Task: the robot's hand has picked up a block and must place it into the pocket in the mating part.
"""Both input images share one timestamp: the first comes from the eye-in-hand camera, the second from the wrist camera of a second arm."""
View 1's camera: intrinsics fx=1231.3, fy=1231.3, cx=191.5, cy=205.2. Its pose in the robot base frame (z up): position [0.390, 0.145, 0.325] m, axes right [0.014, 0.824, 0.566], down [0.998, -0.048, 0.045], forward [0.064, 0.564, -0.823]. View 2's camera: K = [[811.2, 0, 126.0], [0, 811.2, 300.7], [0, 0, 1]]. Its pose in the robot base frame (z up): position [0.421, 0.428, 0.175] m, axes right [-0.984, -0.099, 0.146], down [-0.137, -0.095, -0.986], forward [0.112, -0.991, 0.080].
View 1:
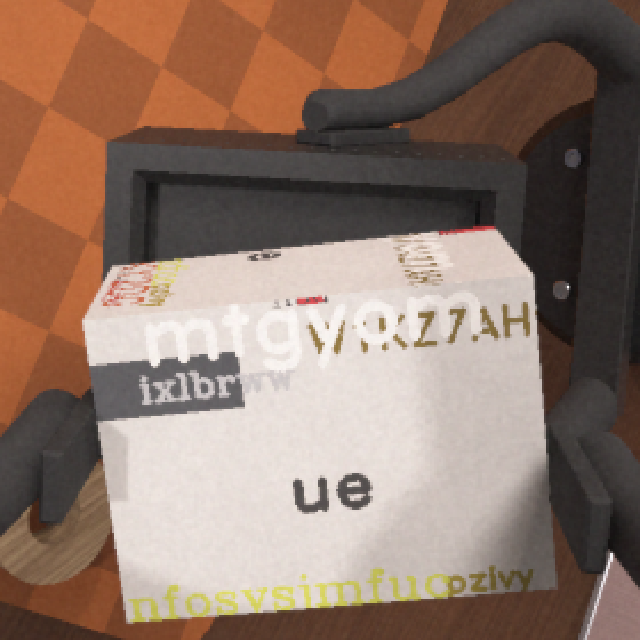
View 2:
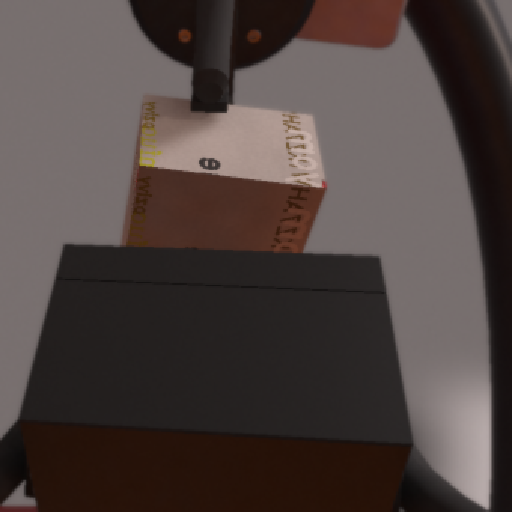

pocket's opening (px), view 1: (303, 317)
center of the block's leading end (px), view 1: (315, 381)
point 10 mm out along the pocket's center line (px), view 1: (301, 332)
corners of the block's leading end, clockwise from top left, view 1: (112, 266), (493, 225), (515, 494), (149, 526)
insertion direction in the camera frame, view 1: [0.12, -0.13, 0.98]
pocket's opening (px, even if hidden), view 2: (212, 379)
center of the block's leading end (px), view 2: (209, 267)
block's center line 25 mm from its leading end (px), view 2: (207, 195)
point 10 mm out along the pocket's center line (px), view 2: (214, 342)
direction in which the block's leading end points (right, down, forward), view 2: [-0.05, 0.72, -0.69]
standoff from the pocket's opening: 0.0301 m
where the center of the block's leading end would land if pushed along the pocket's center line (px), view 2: (203, 369)
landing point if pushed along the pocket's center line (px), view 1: (319, 330)

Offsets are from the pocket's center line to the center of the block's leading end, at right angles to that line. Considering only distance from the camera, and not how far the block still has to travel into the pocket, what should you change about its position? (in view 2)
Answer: Move it farther from the camera

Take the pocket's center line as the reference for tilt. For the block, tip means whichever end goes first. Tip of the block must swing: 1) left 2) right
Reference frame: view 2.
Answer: 1

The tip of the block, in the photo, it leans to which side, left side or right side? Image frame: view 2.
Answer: right

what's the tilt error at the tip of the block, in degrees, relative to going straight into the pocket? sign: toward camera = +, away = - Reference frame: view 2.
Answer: -3°

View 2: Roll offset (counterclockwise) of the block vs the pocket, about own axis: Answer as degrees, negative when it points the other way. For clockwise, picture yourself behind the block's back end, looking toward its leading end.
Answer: 9

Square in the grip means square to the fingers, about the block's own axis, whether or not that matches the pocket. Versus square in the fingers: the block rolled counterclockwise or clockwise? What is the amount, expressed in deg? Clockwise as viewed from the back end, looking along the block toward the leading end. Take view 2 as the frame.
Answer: counterclockwise, 9°

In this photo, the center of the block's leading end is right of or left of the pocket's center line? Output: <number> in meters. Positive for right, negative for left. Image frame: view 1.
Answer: 0.0026

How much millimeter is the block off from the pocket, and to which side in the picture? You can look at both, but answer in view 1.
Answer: 2.6 mm to the right
